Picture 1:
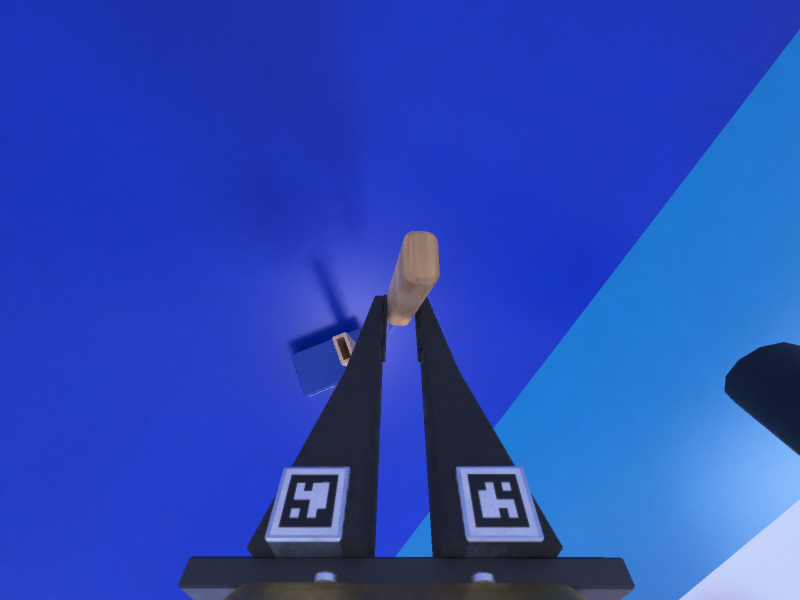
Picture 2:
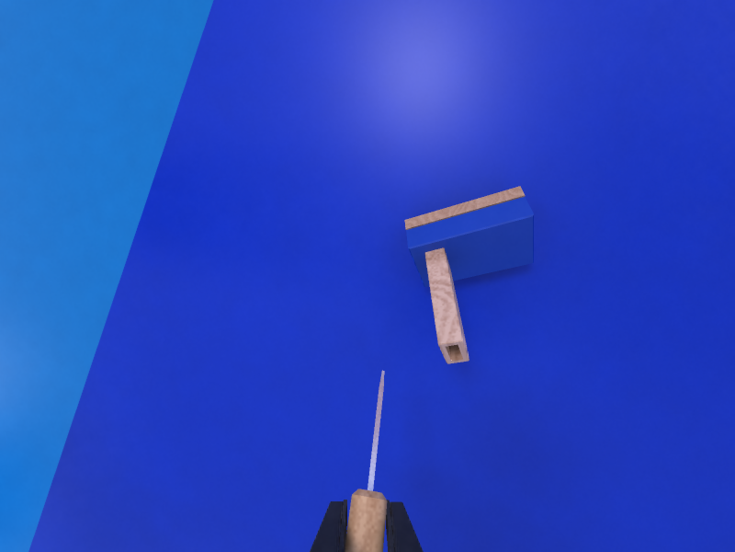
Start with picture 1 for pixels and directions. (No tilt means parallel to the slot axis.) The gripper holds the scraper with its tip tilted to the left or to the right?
The tip is tilted to the left.
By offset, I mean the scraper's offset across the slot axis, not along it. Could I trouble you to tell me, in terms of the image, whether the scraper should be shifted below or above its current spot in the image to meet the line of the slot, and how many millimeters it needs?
Below, 13.8 mm
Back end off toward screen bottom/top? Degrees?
Toward screen top, 3.6°
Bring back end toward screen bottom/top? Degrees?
Toward screen bottom, 3.6°
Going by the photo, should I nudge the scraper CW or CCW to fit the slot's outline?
Nudge it 21.9° CCW.
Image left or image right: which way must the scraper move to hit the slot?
Image left
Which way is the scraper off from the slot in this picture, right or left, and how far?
Right, 30.9 mm
